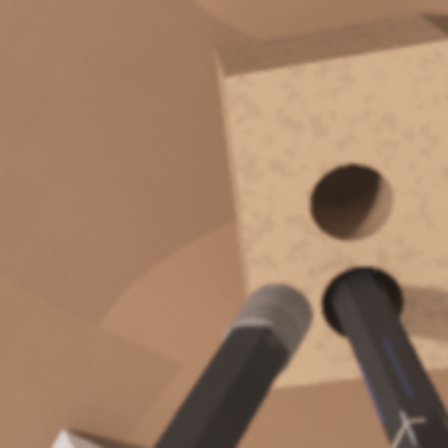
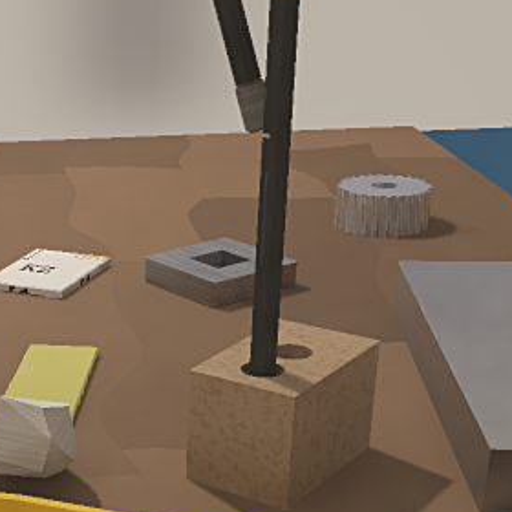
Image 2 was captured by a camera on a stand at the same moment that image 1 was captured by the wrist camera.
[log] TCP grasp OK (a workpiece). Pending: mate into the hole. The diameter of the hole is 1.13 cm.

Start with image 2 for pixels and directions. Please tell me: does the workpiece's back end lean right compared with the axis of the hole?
no
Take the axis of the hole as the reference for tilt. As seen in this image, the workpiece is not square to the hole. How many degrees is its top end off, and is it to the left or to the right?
17 degrees, to the left
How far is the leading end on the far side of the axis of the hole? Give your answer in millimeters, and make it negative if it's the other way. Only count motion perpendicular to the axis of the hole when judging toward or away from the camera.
8.2
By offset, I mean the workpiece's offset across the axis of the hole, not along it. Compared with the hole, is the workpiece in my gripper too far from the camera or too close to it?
It's too far from the camera.
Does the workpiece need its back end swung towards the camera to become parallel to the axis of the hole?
yes
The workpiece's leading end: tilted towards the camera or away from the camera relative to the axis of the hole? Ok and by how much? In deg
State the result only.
4° towards
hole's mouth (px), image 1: (351, 202)
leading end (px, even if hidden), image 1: (280, 310)
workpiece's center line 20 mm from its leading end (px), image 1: (237, 380)
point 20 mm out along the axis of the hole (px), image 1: (368, 234)
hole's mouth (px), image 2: (291, 351)
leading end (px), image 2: (261, 129)
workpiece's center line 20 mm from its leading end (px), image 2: (241, 52)
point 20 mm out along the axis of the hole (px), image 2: (296, 280)
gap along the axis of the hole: 57.5 mm
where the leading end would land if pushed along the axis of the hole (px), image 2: (249, 339)
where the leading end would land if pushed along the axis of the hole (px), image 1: (249, 203)
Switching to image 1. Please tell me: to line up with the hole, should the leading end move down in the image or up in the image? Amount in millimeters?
0.9 mm up
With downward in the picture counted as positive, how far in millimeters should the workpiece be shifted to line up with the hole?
-0.9 mm
